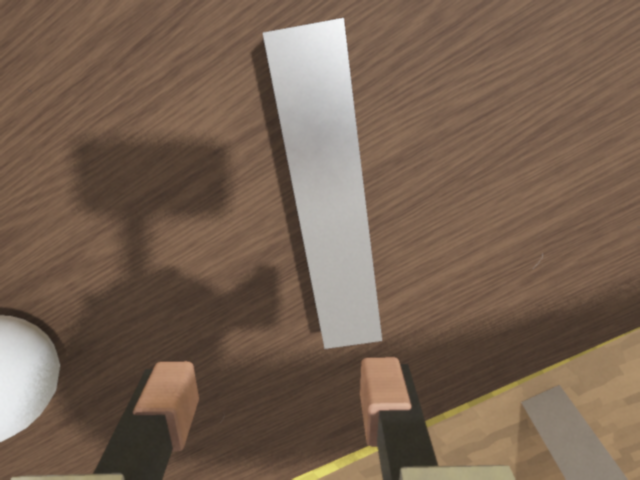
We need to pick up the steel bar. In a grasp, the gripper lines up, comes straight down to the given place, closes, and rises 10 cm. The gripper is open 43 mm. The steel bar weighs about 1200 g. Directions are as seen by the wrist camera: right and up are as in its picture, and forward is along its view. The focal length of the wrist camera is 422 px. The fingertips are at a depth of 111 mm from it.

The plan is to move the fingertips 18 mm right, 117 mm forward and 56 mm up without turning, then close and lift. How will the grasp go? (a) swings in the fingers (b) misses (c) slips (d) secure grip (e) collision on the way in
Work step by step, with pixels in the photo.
Open fingertips: [294, 204] and [373, 203]
Their height above the table: 9 mm
Way in: clear.
The fingers overlap it by 20 mm from their tips.
Width at the pads: 35 mm
Once gripped, the pads press on it about 10° from head-on.
Weight: about 1200 g
Center of mass: [331, 202], 3 mm horizontally from the middle of where it's gripped
The pads can hold that.
Answer: d

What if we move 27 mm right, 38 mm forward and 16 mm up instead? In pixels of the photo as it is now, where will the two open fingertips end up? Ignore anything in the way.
[305, 298] and [427, 296]

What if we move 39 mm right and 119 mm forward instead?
[332, 307] and [411, 306]

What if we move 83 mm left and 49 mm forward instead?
[15, 337] and [129, 335]

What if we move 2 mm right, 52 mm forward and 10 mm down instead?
[240, 360] and [351, 358]

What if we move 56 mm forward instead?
[237, 333] and [346, 331]

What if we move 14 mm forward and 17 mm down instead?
[210, 424] and [355, 421]

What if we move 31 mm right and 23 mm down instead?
[313, 467] and [476, 463]
